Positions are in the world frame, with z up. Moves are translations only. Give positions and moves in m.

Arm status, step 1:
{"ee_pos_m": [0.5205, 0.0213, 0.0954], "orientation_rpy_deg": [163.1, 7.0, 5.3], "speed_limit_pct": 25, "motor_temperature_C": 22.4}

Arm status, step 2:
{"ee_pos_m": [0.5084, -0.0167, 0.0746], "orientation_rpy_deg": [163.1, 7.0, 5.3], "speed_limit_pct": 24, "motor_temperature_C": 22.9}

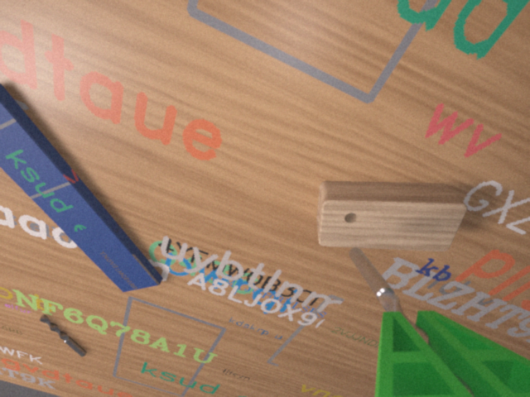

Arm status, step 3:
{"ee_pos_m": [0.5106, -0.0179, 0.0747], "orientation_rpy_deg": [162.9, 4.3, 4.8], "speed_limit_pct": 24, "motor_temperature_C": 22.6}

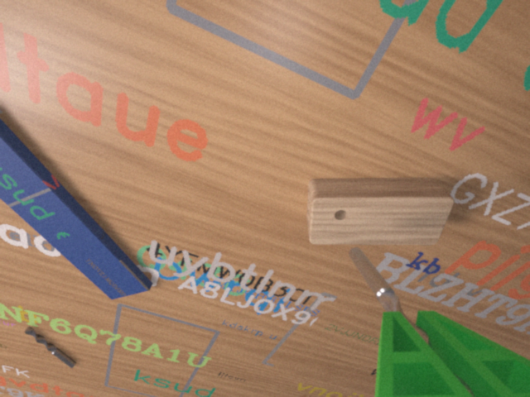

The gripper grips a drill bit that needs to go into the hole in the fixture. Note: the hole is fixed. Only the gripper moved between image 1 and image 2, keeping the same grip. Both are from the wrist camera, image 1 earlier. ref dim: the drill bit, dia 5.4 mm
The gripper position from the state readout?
[0.5106, -0.0179, 0.0747]

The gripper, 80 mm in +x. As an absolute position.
[0.5906, -0.0179, 0.0747]

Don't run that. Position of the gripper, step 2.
[0.5084, -0.0167, 0.0746]
